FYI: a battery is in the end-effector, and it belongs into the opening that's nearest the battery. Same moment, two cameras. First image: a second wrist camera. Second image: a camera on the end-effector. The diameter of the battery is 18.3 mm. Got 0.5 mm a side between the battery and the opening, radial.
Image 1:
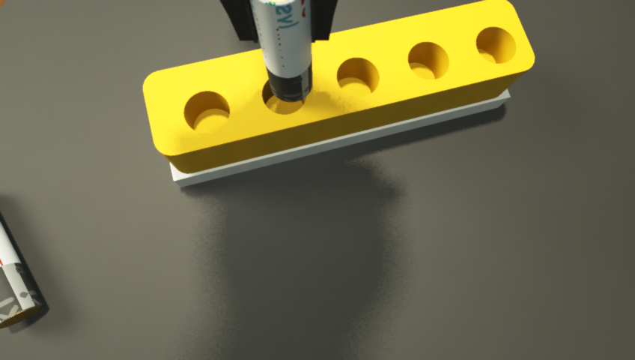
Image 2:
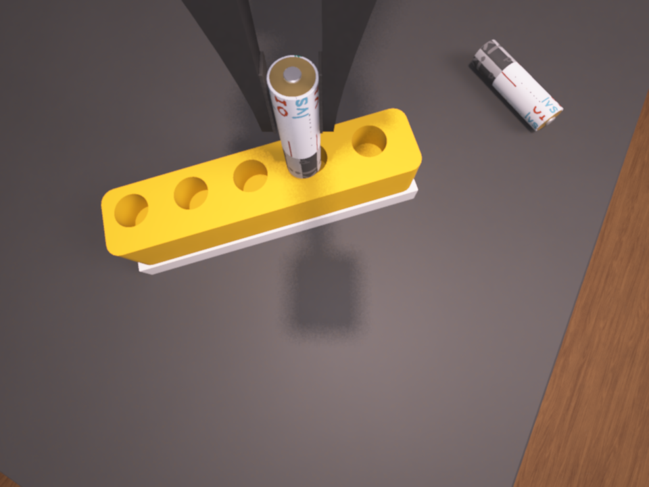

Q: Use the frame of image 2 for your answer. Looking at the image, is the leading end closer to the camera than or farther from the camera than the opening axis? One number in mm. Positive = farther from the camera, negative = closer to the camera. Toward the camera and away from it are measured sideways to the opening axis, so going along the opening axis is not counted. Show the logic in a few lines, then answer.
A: Image 2: leading end at (303, 163), opening at (309, 158)
Image 1: leading end at (291, 82), opening at (284, 93)
Let g be the gap along the axis, d the offset away from image 2's camera, and s the offset to the right in image 2
s ≈ -3.9 mm
In image 2 it looks -1.7 mm out along the axis: 0.48 g + 0.88 d + 0.02 s = -1.7
In image 1 it looks 4.6 mm out along the axis: 0.43 g - 0.89 d - 0.18 s = 4.6
Solving: g = 2.5 mm, d = -3.2 mm
Answer: -3.2
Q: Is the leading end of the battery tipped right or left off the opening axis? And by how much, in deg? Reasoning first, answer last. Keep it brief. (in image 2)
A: Leading end at (303, 163)
50 mm back along its center line: (296, 103)
If it were straight, that would be at (287, 104)
The difference has a component of 8.3 px right
At about 2.55 px/mm, that's 8.3 / 2.55 = 3.3 mm
Its tail end leans asin(3.3 / 50) = 4° that way, so its leading end points left
Answer: left, 4°
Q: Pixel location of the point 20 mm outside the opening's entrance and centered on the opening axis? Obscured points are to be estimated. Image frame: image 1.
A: (283, 71)
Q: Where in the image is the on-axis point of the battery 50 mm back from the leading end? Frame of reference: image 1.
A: (282, 9)
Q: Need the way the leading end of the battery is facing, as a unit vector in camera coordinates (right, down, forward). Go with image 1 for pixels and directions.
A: [0.00, 0.24, 0.97]
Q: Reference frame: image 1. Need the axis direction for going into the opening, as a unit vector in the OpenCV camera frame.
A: [-0.07, 0.24, 0.97]
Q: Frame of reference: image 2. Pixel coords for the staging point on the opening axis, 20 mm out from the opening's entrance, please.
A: (305, 138)
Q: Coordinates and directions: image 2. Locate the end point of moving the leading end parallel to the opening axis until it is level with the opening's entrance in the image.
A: (304, 165)
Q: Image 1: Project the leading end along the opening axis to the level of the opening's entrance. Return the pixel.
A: (291, 85)
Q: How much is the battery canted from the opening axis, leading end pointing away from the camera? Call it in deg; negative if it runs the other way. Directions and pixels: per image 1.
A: 0
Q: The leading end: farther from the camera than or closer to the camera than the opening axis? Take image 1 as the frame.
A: farther
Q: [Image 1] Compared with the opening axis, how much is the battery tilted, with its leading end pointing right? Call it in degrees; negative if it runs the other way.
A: 4
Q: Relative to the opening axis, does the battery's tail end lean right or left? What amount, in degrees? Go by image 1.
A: left, 4°
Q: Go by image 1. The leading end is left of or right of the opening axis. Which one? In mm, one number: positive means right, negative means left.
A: 3.1
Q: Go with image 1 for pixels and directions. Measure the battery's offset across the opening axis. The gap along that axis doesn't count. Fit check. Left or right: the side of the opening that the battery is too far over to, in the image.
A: Right
